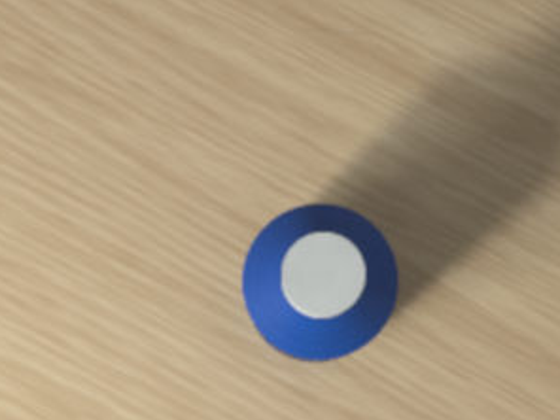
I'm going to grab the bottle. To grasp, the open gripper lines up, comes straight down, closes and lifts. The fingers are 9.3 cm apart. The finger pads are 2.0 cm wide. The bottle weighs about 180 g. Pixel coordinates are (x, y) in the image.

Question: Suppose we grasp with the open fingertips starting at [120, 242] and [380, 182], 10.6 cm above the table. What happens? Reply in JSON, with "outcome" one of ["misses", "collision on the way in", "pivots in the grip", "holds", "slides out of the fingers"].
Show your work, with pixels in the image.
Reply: Way in: clear.
Between the pads: nothing. They close 0.4 cm to the side of it.
Answer: {"outcome": "misses"}
